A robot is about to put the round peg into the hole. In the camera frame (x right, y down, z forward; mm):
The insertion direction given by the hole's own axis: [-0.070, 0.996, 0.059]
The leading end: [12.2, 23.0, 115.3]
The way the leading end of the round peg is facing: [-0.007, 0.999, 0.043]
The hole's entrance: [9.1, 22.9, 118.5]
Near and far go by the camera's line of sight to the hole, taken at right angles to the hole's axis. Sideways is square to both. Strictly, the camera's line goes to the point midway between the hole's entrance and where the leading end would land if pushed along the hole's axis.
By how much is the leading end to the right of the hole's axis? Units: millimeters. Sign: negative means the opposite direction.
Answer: +3.4
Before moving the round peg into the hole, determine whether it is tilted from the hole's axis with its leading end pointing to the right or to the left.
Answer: Right
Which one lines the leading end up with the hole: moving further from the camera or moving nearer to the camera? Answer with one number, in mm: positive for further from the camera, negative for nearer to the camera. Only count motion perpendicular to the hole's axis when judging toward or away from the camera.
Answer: +2.8
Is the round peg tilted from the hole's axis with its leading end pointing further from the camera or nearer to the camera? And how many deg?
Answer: 0 degrees
